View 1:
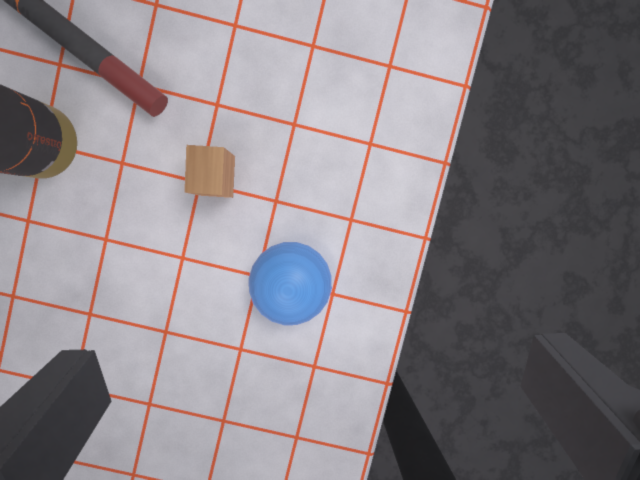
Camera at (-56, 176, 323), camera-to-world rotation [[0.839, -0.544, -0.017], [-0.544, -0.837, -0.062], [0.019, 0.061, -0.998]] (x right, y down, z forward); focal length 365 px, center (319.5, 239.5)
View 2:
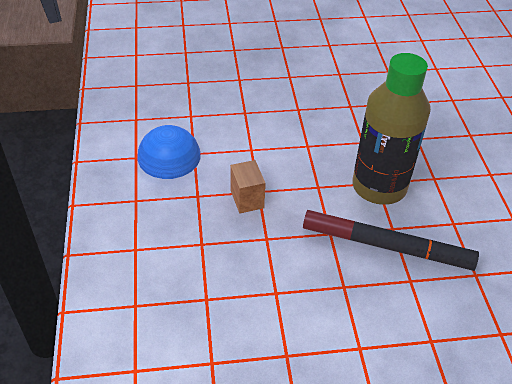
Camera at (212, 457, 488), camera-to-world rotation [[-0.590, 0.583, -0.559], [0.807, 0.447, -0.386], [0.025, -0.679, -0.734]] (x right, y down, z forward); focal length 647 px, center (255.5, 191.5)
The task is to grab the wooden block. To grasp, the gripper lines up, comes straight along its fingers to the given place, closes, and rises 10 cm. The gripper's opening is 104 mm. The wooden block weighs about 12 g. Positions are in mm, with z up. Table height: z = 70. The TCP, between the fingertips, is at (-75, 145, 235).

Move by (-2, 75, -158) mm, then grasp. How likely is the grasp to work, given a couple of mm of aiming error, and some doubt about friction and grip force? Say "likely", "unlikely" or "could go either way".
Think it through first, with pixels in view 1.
Open fingertips: (172, 182) and (328, 178)
Their height above the table: 7 mm
Way in: clear.
The fingers overlap it by 27 mm from their tips.
Width at the pads: 23 mm
Once gripped, the pads press on it head-on.
Weight: about 12 g
Center of mass: (211, 173)
The pads can hold that.
Answer: likely
